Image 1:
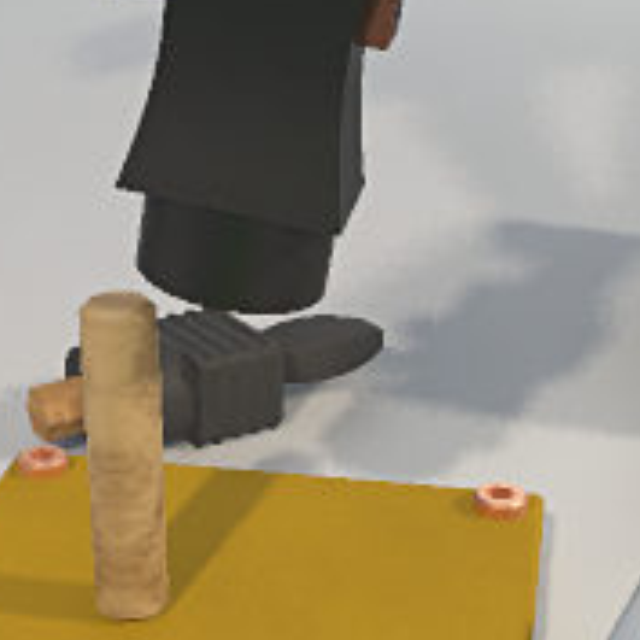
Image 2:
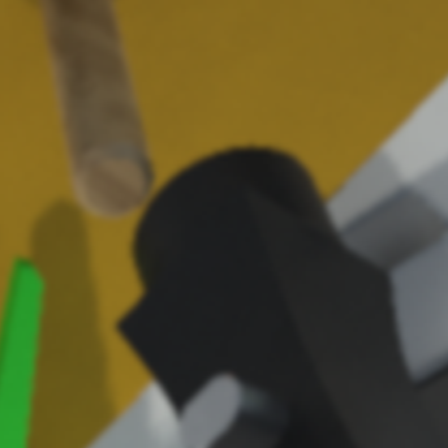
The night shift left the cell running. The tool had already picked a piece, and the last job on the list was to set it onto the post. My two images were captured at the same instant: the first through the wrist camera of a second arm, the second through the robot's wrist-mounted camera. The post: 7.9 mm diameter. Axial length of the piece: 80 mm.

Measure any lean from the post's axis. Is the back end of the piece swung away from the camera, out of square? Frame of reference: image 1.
No
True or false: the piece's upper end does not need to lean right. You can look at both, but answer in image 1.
true
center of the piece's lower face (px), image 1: (230, 276)
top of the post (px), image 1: (117, 300)
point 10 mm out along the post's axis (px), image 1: (111, 204)
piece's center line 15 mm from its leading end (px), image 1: (252, 133)
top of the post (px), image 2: (114, 187)
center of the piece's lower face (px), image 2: (224, 229)
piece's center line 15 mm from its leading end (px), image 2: (272, 341)
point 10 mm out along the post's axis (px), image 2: (128, 253)
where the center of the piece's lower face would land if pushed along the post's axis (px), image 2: (221, 217)
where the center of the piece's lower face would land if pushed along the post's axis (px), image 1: (230, 294)
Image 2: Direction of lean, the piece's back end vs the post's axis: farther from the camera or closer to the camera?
farther
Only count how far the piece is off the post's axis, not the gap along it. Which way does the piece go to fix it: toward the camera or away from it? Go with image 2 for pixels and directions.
Toward the camera, 6.6 mm.
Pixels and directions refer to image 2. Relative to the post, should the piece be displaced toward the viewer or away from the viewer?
Toward the viewer
